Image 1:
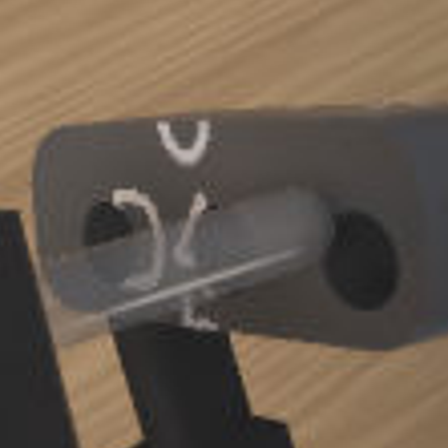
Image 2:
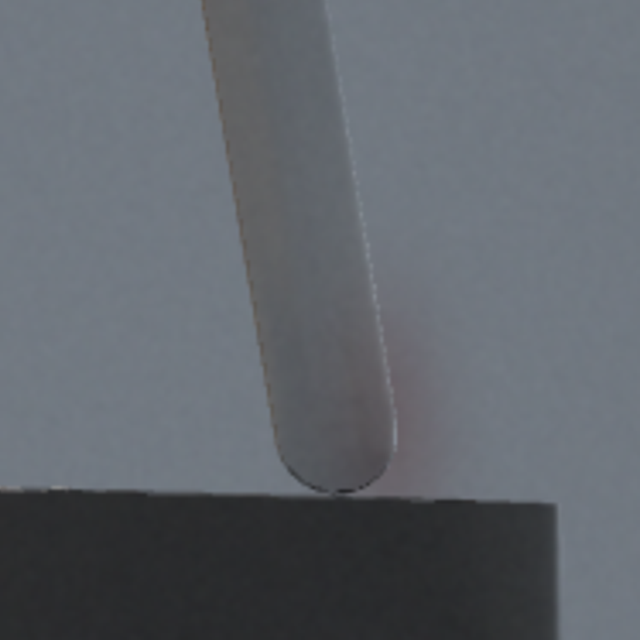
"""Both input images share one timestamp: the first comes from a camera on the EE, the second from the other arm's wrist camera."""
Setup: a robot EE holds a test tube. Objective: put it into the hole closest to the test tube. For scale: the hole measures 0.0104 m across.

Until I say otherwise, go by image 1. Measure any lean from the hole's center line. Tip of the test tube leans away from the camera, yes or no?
No
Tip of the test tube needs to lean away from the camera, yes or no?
Yes
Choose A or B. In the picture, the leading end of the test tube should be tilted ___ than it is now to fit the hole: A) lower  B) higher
A
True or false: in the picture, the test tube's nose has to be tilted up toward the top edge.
False
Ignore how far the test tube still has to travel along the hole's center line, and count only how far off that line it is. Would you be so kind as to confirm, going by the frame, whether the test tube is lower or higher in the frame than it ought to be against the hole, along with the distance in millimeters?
Higher, 5 mm
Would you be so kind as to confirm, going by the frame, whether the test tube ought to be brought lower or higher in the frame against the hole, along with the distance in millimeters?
Lower, 5 mm
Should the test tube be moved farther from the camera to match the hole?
No
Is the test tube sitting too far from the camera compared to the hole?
Yes
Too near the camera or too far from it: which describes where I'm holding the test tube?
Too far from it.
